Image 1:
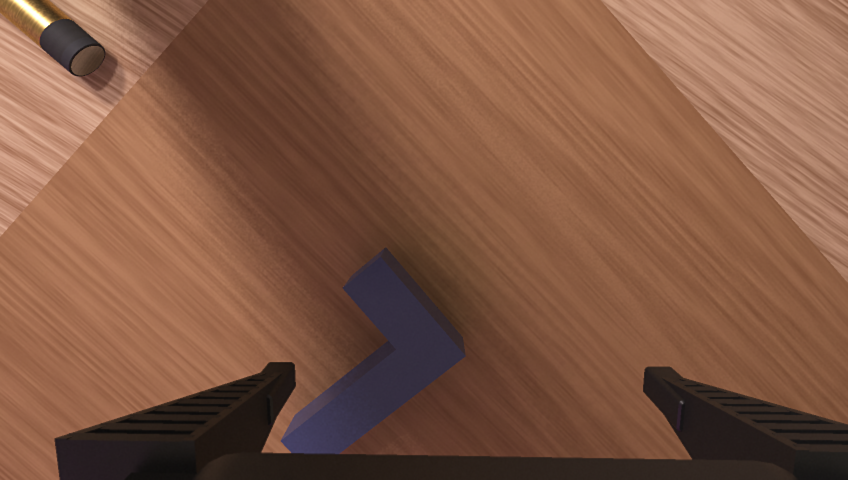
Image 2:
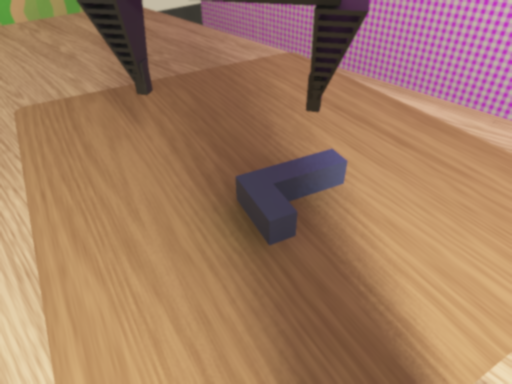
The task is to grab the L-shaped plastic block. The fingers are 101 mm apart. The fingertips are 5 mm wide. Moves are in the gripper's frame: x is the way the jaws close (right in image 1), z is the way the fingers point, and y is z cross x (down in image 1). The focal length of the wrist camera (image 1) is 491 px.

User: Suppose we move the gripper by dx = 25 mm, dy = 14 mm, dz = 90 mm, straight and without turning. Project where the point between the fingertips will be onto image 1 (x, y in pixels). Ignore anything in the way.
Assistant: [507, 323]

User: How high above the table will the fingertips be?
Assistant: 11 mm

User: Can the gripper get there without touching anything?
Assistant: No.

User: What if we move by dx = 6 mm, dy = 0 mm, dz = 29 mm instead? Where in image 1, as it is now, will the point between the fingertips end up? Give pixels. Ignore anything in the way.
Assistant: [480, 341]

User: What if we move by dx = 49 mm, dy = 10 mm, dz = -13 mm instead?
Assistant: [655, 437]

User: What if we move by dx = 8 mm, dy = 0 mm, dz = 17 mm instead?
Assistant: [489, 354]

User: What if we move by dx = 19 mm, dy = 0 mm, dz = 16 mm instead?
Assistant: [523, 356]

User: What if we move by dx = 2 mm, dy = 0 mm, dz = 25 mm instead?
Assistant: [468, 345]

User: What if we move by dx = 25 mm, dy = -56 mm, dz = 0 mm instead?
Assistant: [565, 183]

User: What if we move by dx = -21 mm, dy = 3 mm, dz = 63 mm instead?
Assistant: [407, 317]

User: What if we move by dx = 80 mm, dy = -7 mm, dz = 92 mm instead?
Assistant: [626, 279]
